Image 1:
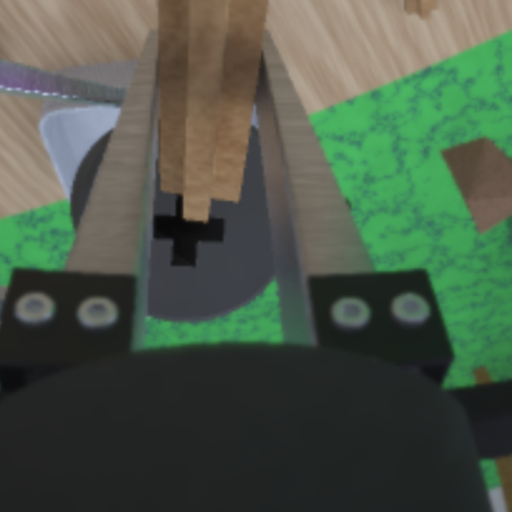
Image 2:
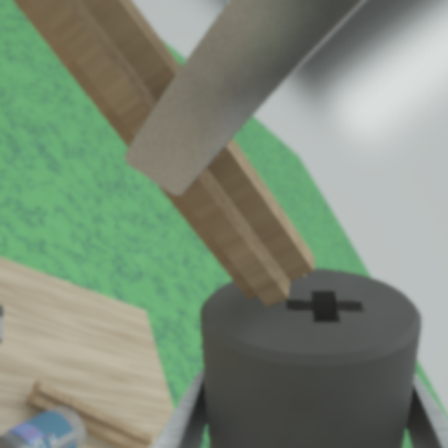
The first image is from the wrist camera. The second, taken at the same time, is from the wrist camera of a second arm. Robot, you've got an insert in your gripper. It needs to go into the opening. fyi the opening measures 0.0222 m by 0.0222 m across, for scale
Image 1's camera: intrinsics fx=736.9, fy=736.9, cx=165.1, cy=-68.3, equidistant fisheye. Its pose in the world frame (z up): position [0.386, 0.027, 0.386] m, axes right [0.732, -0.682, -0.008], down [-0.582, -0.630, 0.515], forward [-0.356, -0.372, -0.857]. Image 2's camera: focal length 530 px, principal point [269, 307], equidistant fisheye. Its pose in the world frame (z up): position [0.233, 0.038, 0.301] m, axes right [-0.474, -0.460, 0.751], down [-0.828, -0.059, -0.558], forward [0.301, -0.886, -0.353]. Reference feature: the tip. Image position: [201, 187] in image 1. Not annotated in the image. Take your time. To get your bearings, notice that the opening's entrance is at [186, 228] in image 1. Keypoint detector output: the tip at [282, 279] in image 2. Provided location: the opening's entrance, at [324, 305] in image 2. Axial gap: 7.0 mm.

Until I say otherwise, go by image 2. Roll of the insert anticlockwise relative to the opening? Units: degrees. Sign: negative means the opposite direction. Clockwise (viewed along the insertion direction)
-8

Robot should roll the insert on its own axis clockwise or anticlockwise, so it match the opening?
anticlockwise

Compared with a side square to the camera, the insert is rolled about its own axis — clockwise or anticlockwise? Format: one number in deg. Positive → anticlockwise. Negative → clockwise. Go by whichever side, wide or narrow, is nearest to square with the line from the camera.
-25

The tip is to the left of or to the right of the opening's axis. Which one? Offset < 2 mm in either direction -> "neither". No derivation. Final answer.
Left

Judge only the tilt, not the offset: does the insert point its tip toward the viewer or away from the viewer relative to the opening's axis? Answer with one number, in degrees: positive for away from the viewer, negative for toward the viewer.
+14

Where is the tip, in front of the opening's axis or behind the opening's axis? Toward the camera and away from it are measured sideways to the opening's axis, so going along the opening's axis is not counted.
Behind

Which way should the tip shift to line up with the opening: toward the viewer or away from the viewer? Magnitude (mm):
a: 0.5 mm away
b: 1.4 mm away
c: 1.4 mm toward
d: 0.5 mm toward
c

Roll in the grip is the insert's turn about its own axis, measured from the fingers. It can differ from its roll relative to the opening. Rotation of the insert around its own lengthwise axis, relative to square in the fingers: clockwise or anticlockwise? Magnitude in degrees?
8° clockwise

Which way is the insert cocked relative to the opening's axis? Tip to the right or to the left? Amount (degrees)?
31° right
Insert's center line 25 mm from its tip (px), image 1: [204, 137]
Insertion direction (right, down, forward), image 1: [-0.18, 0.29, 0.94]
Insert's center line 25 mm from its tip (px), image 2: [232, 212]
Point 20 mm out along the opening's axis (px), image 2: [327, 238]
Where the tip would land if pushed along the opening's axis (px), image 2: [281, 302]
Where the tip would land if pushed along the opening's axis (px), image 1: [195, 186]
